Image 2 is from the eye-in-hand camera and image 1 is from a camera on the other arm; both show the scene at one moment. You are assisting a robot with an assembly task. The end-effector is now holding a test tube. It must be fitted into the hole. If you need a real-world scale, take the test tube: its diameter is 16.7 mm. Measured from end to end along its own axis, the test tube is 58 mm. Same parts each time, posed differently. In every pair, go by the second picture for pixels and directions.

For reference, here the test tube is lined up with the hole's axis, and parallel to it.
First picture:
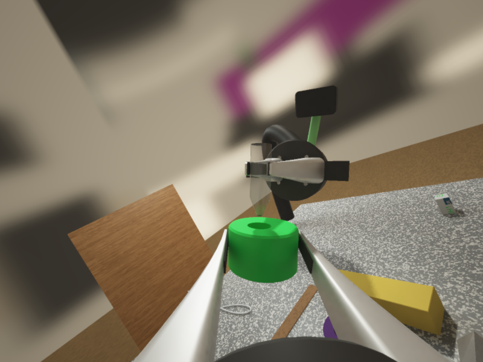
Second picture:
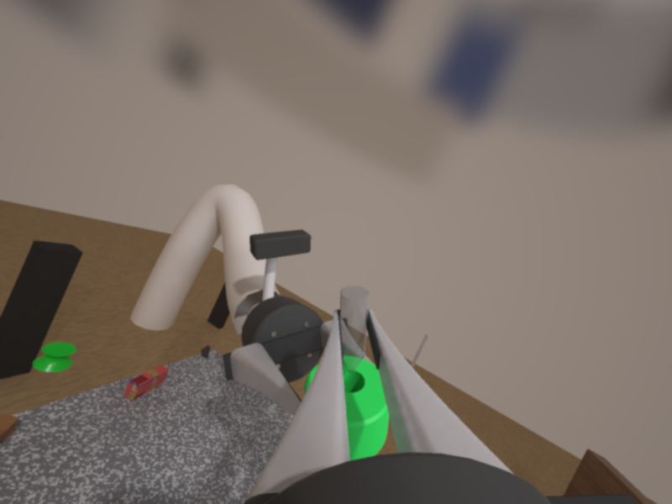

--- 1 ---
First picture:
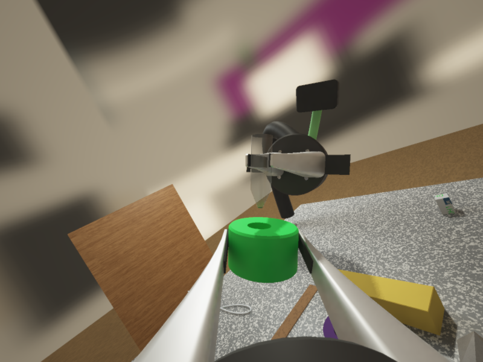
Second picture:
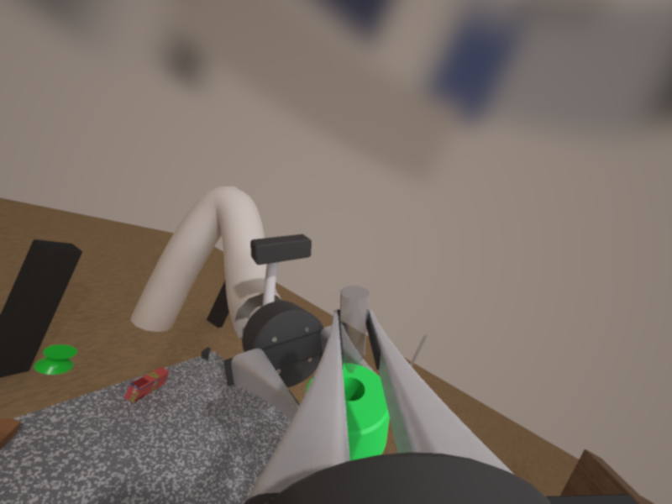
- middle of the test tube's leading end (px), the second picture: (350, 370)

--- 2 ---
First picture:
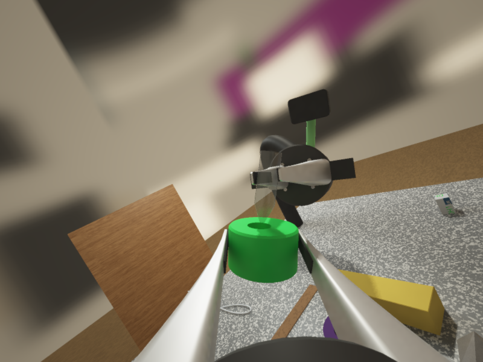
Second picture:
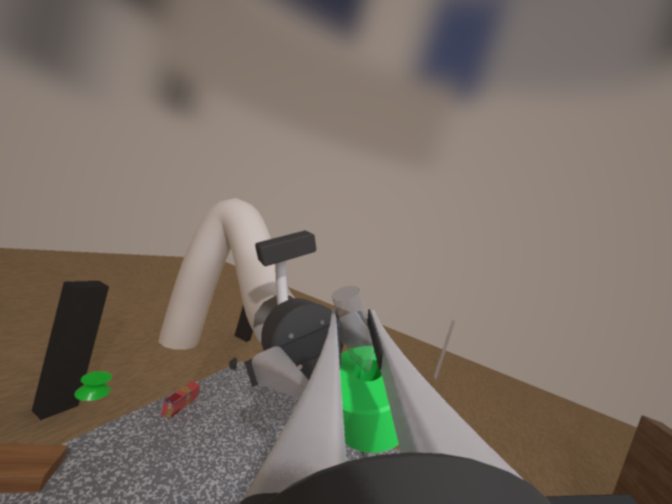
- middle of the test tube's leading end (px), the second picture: (366, 369)
